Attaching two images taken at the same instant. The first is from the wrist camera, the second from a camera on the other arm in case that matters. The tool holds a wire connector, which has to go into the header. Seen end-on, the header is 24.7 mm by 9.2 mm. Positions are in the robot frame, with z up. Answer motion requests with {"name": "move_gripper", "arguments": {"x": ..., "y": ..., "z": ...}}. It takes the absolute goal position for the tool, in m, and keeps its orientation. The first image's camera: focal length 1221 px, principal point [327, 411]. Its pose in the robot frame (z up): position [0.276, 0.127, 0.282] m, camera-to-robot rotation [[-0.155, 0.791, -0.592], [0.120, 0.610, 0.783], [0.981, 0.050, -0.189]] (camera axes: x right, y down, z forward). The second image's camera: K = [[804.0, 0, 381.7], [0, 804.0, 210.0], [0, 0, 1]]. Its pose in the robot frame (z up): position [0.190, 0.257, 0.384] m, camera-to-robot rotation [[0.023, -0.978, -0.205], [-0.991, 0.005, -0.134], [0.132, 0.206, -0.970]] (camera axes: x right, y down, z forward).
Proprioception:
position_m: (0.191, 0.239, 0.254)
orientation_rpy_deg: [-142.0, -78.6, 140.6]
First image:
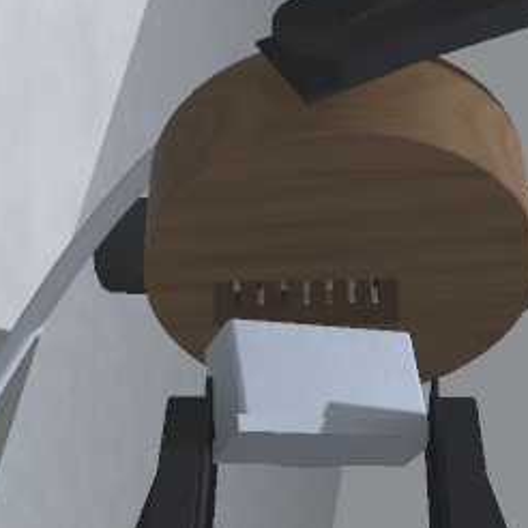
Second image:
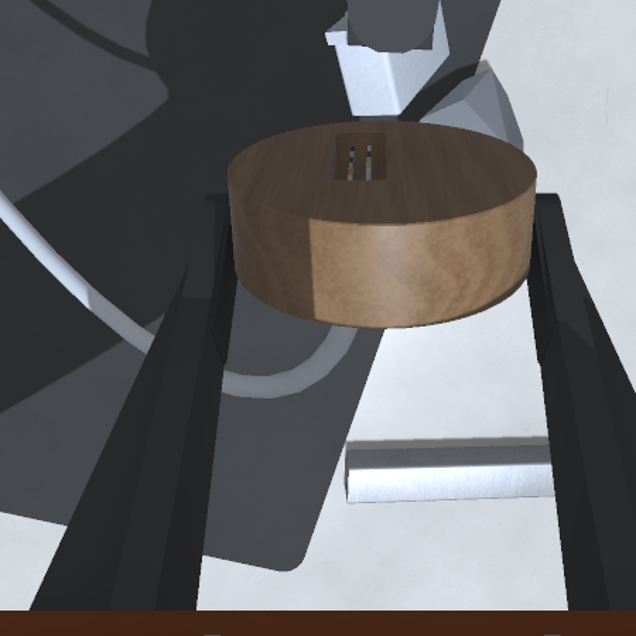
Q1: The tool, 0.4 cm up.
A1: {"name": "move_gripper", "arguments": {"x": 0.191, "y": 0.239, "z": 0.258}}
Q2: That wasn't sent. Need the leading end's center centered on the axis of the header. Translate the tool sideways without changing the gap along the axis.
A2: {"name": "move_gripper", "arguments": {"x": 0.191, "y": 0.246, "z": 0.253}}
